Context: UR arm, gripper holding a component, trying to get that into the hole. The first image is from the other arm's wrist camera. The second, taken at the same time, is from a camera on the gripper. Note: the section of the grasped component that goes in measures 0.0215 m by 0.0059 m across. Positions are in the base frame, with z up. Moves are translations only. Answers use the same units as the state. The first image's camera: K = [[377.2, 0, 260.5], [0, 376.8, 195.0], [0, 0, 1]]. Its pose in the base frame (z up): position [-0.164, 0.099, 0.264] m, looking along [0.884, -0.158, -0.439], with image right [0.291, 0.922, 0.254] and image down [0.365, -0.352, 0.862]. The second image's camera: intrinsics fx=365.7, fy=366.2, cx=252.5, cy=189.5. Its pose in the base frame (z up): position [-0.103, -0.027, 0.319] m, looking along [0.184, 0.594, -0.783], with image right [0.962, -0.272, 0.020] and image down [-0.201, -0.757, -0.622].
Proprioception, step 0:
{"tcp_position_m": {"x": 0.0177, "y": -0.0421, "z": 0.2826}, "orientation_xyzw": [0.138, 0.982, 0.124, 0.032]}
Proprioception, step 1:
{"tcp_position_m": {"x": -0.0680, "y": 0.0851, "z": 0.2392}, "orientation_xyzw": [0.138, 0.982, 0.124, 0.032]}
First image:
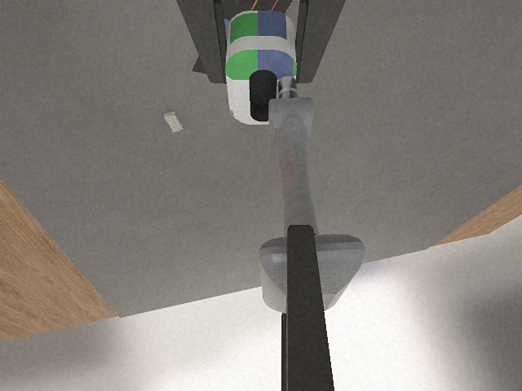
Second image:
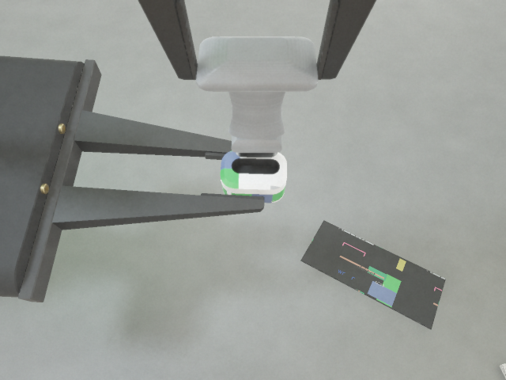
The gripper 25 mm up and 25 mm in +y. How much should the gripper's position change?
{"x": 0.0000, "y": 0.0250, "z": 0.0250}
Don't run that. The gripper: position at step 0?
{"x": 0.0177, "y": -0.0421, "z": 0.2826}
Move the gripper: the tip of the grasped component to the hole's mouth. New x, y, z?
{"x": -0.0704, "y": 0.0782, "z": 0.2369}
